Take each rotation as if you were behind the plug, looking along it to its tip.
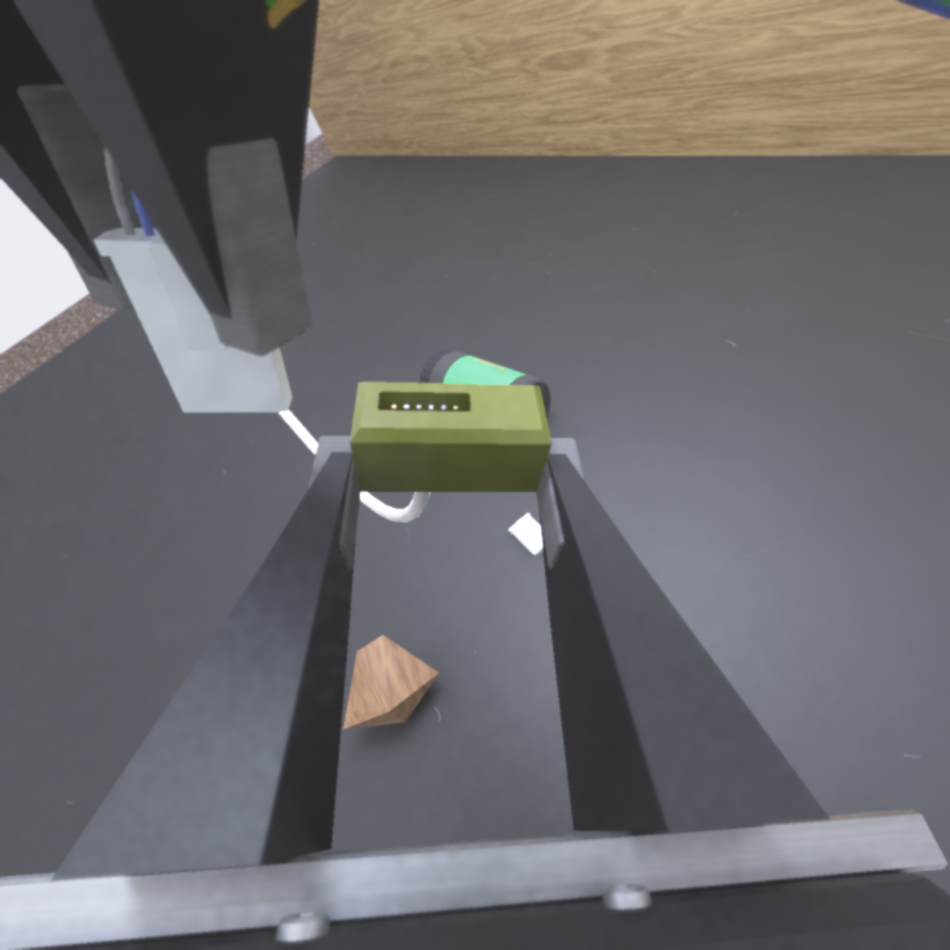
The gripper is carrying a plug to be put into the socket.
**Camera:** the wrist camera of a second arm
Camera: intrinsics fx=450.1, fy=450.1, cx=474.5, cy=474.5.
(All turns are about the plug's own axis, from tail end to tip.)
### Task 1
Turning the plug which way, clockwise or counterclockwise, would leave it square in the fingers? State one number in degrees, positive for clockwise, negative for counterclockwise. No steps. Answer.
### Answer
30
